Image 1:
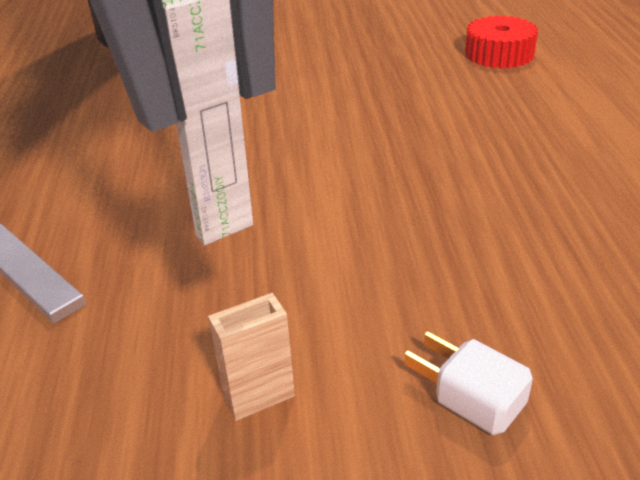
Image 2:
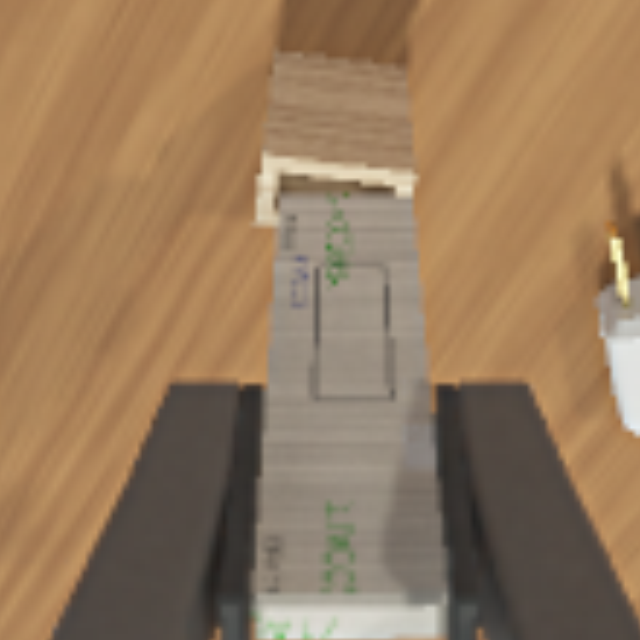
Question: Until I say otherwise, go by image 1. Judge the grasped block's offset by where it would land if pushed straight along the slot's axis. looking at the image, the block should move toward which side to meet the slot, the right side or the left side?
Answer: the right side
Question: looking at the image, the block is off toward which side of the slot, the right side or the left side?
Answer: the left side
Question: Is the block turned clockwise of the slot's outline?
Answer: No.
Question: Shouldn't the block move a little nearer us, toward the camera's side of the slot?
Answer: Yes
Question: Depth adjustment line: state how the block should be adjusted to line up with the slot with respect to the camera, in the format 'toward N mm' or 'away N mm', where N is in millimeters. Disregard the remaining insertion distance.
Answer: toward 11.9 mm
